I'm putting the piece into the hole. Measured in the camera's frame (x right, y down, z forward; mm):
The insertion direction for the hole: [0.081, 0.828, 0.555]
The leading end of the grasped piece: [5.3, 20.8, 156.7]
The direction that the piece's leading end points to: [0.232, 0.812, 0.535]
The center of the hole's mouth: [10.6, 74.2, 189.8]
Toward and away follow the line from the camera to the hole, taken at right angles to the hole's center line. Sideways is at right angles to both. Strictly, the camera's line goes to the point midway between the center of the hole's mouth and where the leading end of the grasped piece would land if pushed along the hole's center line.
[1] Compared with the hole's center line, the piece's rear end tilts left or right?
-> Left
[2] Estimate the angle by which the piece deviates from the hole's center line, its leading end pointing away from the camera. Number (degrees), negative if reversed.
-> -1
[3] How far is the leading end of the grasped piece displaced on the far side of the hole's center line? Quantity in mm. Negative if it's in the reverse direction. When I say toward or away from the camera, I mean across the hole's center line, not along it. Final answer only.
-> 2.2
